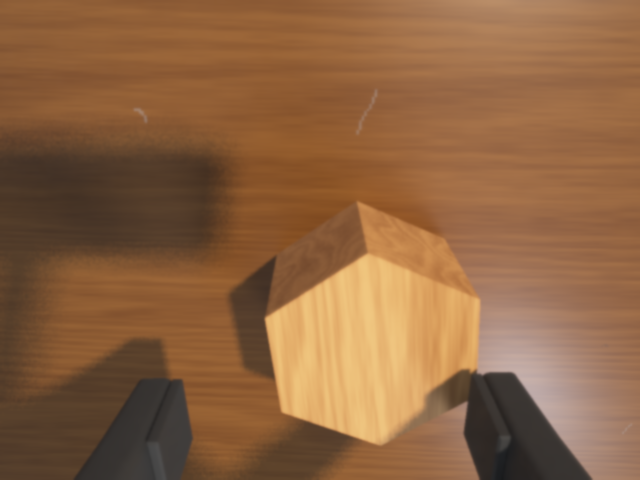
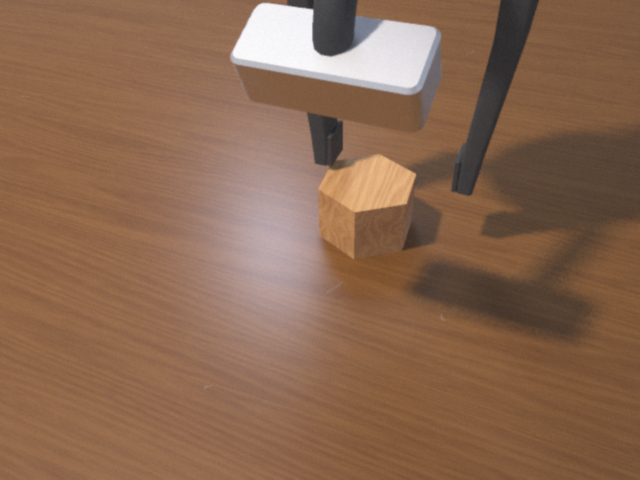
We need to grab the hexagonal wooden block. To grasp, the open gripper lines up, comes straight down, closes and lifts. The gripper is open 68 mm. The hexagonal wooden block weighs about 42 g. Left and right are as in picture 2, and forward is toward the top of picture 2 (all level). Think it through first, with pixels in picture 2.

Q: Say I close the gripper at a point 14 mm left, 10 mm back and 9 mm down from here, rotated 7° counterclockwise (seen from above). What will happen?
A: Open fingertips: (310, 186) and (430, 203)
Their height above the table: 28 mm
Way in: clear.
The fingers overlap it by 6 mm from their tips.
Width at the pads: 48 mm
Once gripped, the pads press on it head-on.
Weight: about 42 g
Center of mass: (366, 205), 3 mm horizontally from the middle of where it's gripped
The pads can hold that.
Answer: It's held firmly, and lifts cleanly.
